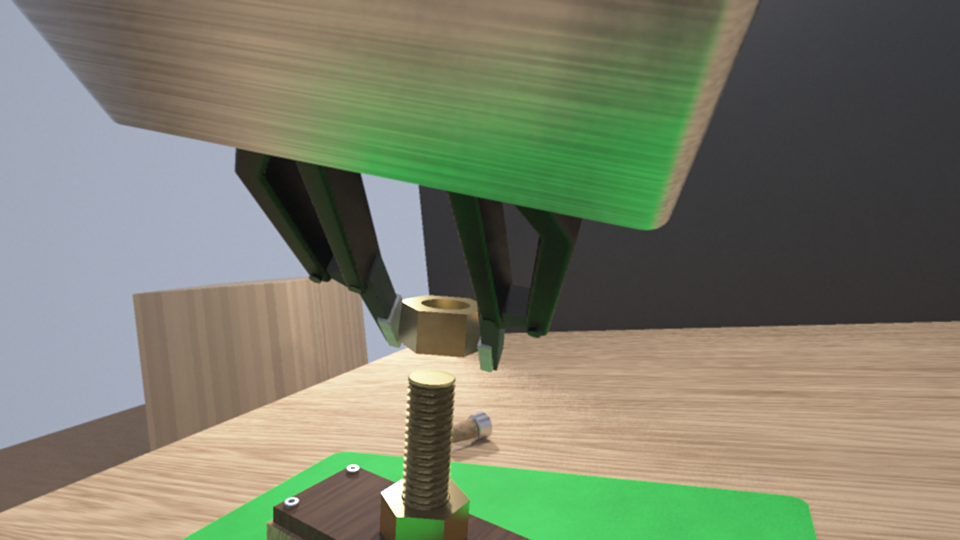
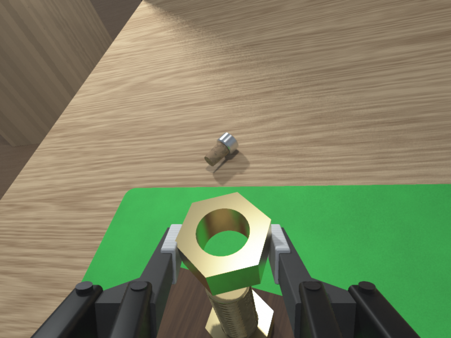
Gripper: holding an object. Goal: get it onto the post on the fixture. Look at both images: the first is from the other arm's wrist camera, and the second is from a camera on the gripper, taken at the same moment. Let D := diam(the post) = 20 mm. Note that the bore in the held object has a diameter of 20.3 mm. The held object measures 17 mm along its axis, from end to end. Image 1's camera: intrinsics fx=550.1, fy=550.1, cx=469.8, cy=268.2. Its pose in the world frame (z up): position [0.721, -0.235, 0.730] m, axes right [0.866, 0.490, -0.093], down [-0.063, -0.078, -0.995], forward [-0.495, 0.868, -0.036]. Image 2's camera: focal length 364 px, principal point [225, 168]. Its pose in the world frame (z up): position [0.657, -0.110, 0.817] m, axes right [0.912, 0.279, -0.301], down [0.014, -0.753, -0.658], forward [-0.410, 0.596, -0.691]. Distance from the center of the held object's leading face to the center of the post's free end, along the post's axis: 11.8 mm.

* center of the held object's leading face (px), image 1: [442, 344]
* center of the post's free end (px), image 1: [432, 376]
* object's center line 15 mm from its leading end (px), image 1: [445, 308]
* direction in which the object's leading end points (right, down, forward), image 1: [-0.07, 0.99, 0.14]
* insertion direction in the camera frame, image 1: [-0.06, 0.99, 0.13]
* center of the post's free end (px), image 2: [226, 279]
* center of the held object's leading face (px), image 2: [227, 252]
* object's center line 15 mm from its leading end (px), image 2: [223, 234]
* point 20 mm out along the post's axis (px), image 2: [220, 258]
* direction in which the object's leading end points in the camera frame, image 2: [0.12, 0.64, 0.76]
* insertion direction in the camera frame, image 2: [0.13, 0.64, 0.76]
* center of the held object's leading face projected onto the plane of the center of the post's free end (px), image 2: [231, 265]
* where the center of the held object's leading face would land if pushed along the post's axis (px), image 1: [441, 372]
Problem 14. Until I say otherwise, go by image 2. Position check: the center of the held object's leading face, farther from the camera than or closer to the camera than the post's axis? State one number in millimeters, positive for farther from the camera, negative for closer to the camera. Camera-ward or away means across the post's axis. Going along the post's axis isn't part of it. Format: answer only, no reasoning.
6
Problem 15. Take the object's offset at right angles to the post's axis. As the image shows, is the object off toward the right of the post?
Yes
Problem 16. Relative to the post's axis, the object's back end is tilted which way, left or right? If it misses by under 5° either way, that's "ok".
ok
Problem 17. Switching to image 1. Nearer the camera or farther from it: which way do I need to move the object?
Nearer the camera.
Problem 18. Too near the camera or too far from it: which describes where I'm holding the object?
Too far from it.
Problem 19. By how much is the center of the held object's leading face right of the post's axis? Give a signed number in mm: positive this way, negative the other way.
4
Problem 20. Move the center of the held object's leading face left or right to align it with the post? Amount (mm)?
left, 4 mm
